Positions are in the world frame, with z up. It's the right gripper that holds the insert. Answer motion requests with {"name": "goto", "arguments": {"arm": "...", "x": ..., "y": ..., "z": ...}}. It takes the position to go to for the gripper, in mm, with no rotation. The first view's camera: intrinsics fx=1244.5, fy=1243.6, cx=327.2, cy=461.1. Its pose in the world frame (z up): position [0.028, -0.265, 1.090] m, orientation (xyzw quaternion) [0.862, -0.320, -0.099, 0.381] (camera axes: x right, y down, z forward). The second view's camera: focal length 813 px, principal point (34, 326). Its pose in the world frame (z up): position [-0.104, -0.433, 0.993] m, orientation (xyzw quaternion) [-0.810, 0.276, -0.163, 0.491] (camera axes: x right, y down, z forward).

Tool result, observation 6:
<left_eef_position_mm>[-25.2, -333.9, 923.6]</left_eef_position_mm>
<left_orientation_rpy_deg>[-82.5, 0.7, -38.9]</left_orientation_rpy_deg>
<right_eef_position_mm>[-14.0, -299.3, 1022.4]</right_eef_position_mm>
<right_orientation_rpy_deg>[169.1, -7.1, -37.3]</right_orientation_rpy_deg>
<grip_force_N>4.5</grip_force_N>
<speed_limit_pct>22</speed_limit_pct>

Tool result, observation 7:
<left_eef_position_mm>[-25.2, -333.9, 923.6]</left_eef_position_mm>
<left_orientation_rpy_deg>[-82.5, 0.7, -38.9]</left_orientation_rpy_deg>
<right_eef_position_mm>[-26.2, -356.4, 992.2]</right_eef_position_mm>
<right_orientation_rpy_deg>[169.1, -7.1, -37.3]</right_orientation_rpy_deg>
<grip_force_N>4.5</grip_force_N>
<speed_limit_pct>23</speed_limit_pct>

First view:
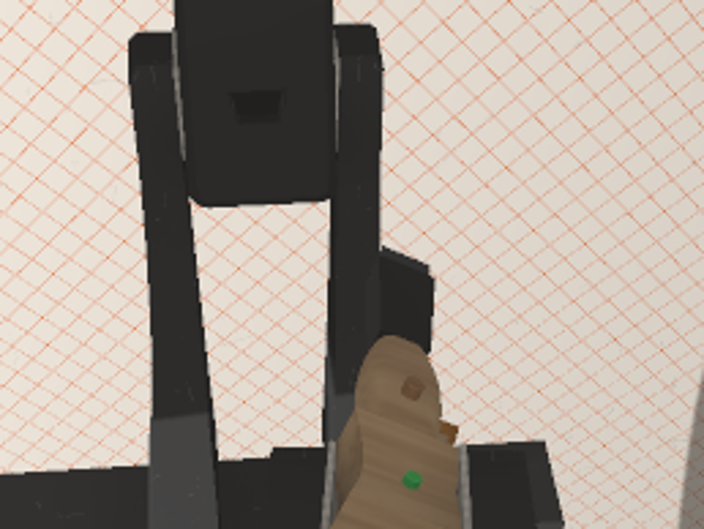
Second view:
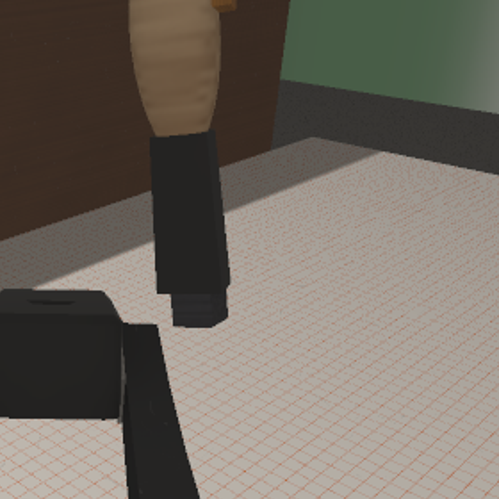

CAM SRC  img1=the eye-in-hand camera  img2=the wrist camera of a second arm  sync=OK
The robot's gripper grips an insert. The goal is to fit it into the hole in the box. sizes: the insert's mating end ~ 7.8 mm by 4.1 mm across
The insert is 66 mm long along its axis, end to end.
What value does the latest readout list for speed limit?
23%
